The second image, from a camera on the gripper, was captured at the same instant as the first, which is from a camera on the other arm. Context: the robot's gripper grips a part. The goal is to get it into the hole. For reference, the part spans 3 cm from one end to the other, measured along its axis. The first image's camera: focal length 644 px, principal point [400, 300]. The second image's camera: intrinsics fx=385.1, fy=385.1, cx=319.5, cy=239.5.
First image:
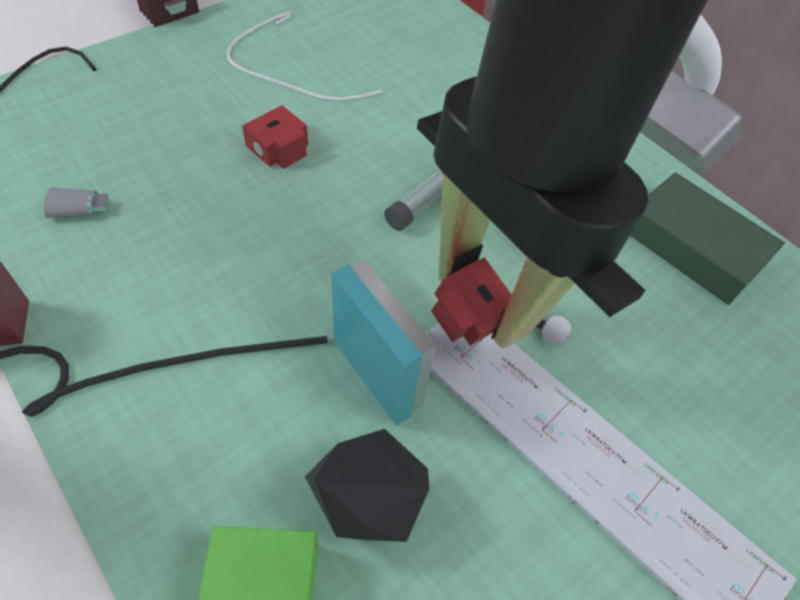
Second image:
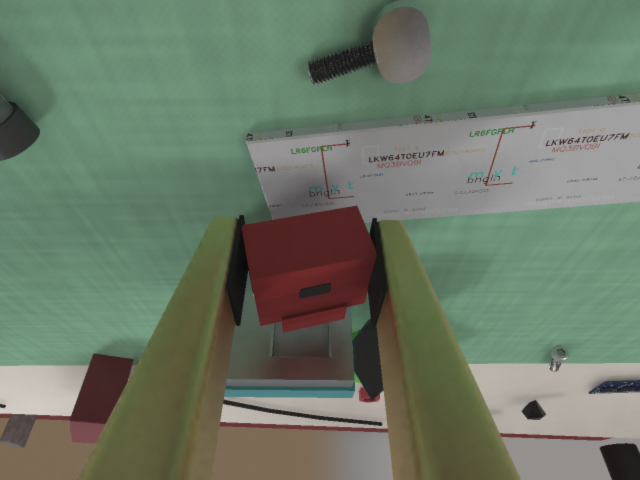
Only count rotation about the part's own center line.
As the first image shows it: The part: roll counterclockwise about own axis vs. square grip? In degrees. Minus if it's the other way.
-14
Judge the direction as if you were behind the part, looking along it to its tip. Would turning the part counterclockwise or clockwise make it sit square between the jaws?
Clockwise
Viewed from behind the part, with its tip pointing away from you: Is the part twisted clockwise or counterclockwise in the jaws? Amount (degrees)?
Counterclockwise, 14 deg
